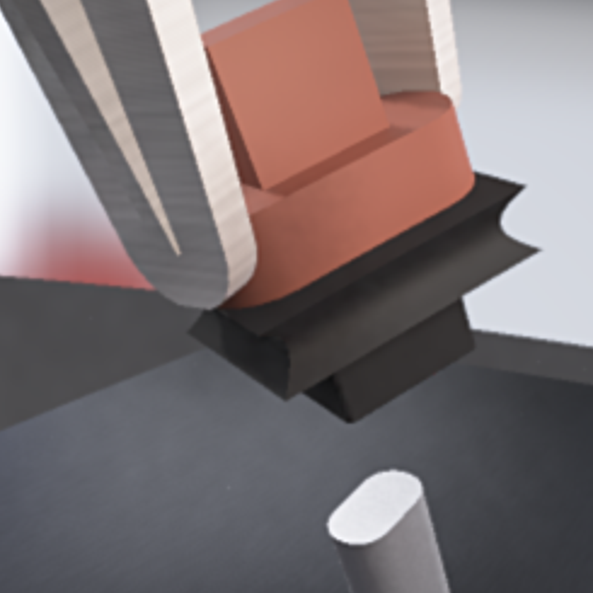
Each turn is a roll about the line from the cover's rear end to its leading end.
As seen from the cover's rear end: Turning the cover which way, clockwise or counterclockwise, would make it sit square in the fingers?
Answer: counterclockwise

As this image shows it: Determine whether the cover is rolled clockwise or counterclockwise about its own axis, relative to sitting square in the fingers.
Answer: clockwise

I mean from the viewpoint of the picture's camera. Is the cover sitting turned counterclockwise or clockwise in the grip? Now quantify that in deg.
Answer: 20° clockwise
